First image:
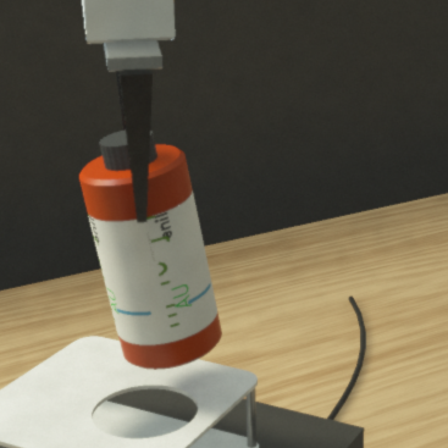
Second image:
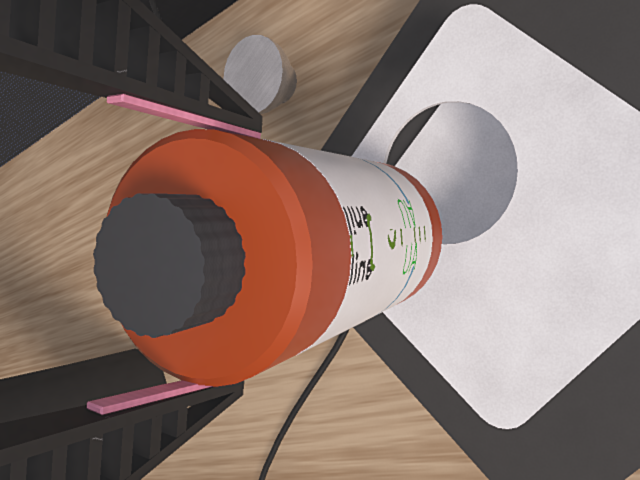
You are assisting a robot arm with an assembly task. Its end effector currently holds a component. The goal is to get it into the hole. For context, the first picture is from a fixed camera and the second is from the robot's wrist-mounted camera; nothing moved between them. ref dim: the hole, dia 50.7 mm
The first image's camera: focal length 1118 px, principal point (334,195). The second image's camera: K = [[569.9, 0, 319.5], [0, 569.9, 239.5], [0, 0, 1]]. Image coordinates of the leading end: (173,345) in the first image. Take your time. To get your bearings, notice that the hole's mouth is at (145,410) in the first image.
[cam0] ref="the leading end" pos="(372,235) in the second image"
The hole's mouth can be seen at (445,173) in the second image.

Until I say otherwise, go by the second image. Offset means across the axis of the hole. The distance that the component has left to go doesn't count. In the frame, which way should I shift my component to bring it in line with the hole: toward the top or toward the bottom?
top
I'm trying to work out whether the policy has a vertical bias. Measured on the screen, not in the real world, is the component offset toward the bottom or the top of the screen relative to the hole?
Bottom
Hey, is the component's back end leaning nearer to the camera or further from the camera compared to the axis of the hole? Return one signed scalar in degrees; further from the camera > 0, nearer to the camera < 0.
-9
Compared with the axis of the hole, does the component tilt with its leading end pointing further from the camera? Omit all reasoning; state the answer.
yes
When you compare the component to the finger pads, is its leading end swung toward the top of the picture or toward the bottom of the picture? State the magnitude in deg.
up, 4°
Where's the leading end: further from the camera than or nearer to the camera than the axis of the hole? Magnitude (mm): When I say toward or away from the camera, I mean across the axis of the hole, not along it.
further, 17.0 mm
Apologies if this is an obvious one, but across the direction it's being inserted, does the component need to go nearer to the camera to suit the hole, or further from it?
nearer
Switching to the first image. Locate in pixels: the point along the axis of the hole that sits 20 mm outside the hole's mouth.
(142,373)
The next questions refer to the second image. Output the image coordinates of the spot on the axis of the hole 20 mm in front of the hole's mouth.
(421,170)
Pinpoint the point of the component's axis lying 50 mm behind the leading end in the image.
(305,244)
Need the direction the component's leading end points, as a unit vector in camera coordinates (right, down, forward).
[0.43, -0.05, 0.90]
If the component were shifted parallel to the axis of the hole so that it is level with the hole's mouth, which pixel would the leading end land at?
(400,233)
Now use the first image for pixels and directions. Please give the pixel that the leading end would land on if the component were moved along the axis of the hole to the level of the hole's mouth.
(175,384)
